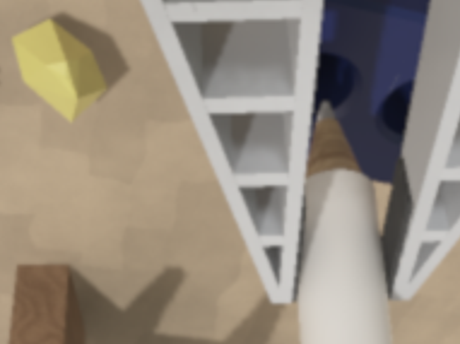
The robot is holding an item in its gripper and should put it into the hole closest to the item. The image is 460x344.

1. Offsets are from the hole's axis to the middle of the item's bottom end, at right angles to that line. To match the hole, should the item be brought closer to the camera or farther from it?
Closer
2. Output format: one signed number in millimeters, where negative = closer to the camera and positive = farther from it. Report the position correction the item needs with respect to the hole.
-1.3
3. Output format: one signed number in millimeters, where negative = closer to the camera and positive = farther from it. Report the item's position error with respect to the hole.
1.3
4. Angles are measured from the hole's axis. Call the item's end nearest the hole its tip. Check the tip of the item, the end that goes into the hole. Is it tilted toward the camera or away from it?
Toward the camera
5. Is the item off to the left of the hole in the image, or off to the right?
It's off to the right.
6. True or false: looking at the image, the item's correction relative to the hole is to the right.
False
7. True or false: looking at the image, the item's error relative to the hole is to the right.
True
